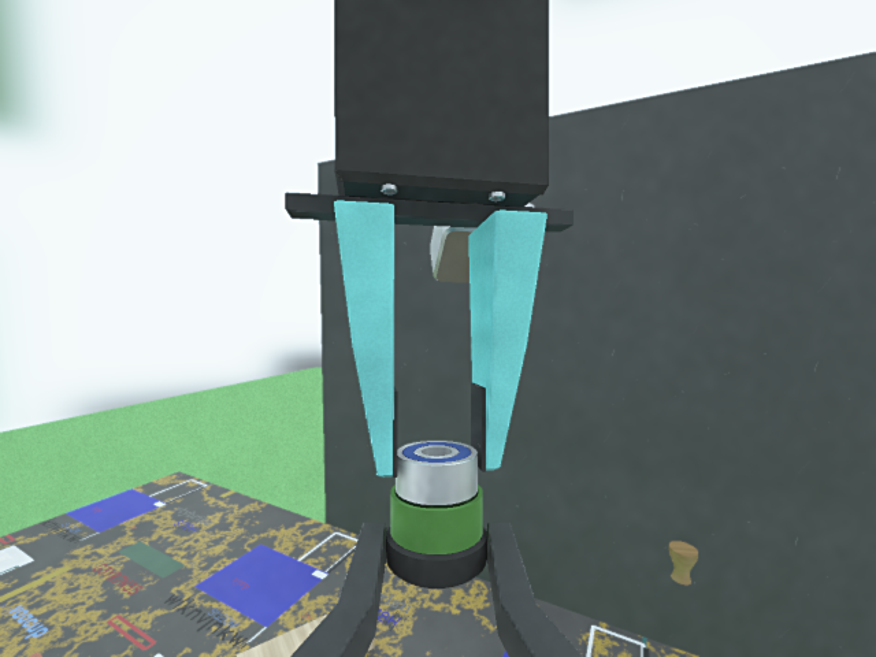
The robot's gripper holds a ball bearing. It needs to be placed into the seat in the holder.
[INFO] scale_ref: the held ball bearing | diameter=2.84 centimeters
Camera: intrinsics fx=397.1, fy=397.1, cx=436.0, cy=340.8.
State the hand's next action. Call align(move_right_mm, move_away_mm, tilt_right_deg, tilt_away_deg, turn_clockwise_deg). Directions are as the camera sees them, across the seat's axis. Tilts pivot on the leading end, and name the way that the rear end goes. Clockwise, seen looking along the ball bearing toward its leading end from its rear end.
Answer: align(0.0, 0.2, 0, 0, 0)
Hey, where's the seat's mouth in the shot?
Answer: (436, 490)
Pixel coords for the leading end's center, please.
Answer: (436, 487)
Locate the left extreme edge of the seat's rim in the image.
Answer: (395, 490)
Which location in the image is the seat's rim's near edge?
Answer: (436, 508)
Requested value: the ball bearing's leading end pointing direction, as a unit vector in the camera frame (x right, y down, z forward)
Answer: [0.00, 1.00, 0.02]
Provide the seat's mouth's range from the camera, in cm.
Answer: 14.7 cm
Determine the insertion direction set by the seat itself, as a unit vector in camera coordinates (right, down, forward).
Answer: [0.00, 1.00, 0.02]
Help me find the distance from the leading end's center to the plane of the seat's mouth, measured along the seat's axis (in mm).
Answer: 1.0 mm
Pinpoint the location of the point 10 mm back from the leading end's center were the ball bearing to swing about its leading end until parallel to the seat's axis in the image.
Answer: (436, 459)
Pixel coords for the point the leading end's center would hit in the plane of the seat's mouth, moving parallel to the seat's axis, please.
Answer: (436, 490)
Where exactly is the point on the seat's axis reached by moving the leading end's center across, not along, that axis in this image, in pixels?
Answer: (436, 487)
